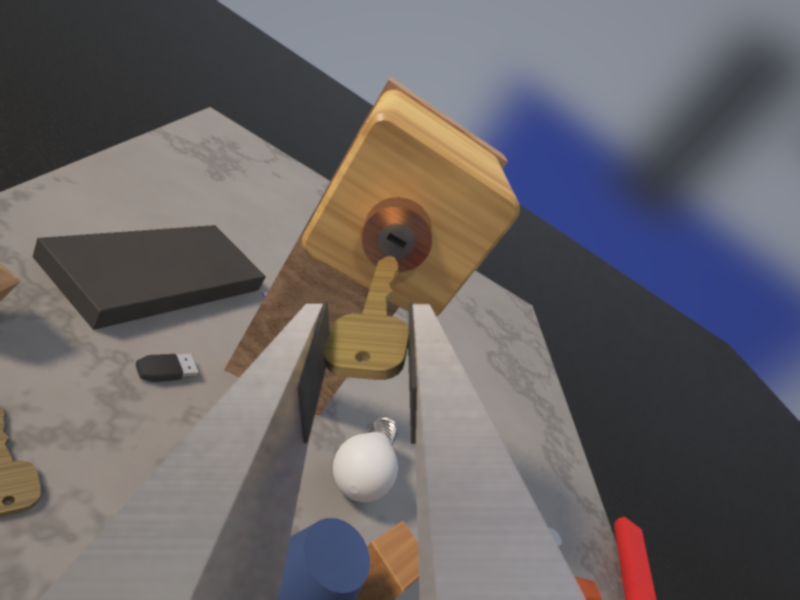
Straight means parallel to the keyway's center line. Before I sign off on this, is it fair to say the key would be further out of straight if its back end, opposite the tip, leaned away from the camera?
Yes
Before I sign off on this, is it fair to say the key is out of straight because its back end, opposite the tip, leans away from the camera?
Yes
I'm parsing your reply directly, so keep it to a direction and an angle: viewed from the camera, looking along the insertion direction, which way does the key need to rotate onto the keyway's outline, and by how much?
clockwise 32°
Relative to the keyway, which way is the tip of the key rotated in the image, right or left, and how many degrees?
Right, 4 degrees
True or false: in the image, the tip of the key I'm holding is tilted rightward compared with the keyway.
True
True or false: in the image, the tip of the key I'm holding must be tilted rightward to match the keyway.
False
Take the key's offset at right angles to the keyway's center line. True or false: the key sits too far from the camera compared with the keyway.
True
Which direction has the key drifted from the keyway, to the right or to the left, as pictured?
It has drifted to the left.
